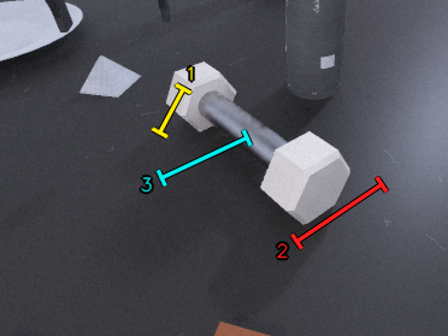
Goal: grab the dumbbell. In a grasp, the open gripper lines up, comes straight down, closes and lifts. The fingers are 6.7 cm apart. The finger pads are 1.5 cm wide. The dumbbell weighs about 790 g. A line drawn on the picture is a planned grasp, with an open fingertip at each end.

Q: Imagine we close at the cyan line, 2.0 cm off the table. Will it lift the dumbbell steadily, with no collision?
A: No
